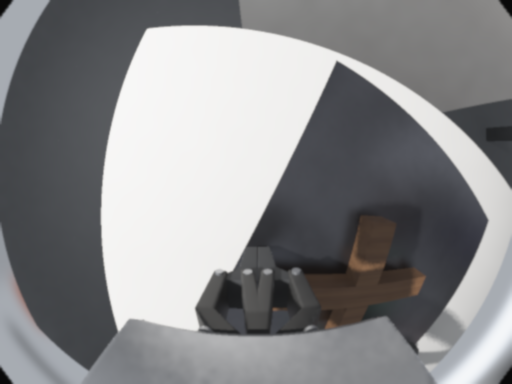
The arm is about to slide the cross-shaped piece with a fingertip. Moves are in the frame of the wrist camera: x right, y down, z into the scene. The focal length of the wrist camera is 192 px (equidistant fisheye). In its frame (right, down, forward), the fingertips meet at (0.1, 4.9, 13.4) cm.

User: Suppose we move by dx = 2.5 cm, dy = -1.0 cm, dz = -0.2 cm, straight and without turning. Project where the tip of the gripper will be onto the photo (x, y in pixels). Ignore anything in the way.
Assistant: (292, 246)

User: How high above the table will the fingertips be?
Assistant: 1.2 cm

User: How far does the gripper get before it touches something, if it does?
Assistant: All the way

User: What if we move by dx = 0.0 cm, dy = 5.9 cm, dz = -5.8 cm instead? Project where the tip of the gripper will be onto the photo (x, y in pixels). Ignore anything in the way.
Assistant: (258, 375)

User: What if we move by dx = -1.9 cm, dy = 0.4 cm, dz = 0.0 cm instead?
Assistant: (232, 264)

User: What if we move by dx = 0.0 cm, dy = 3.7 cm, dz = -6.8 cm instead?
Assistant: (258, 367)
